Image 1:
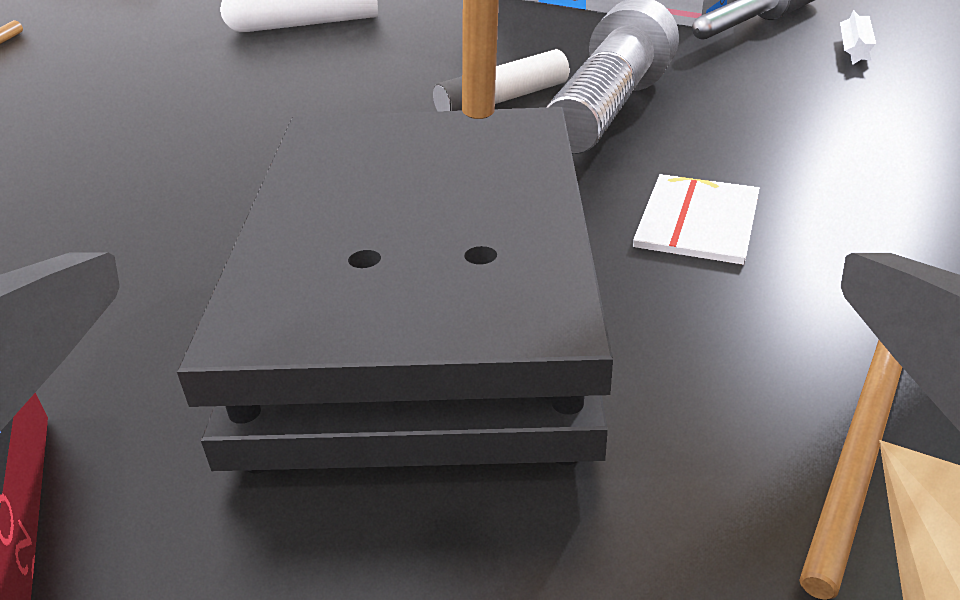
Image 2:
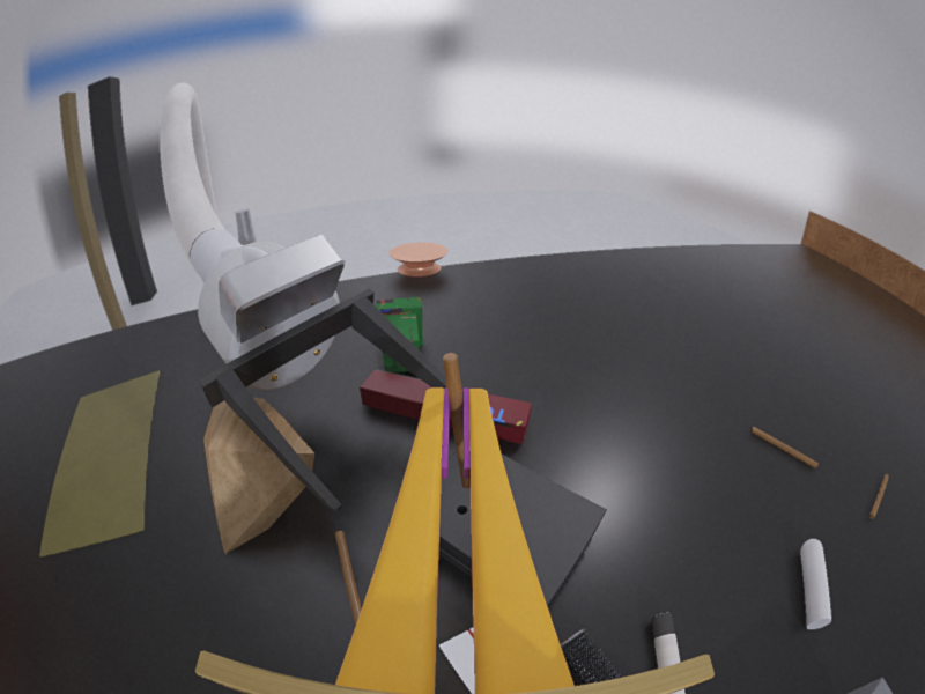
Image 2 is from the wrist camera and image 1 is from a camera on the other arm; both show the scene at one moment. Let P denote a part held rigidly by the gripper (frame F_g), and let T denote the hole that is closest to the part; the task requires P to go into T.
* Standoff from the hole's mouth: 23.9 mm
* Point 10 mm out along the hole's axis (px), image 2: [462, 498]
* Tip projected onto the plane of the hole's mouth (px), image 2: [466, 513]
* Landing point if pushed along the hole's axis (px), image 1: [483, 245]

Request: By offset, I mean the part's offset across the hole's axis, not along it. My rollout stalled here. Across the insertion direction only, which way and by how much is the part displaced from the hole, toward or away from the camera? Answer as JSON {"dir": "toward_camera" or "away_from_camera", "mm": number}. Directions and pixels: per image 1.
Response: {"dir": "away_from_camera", "mm": 2.9}

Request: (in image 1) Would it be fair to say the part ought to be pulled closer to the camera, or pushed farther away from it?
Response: pulled
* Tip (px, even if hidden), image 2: [467, 484]
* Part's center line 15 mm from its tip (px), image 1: [480, 15]

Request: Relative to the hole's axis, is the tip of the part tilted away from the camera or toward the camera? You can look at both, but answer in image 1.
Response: Away

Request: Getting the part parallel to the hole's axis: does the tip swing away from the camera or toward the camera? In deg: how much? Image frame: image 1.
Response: Toward, 5.3°

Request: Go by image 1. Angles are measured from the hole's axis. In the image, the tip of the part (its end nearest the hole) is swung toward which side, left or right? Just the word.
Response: left

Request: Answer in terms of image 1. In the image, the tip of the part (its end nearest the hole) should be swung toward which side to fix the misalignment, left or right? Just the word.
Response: right
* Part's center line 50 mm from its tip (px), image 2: [455, 398]
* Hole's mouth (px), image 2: [462, 509]
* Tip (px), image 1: [478, 112]
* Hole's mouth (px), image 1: [480, 255]
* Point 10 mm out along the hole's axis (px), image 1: [478, 202]

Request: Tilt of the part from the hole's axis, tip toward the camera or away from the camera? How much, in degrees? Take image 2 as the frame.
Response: Toward, 0.3°

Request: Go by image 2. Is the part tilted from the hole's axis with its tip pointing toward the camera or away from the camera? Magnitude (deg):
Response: Toward, 0.3°
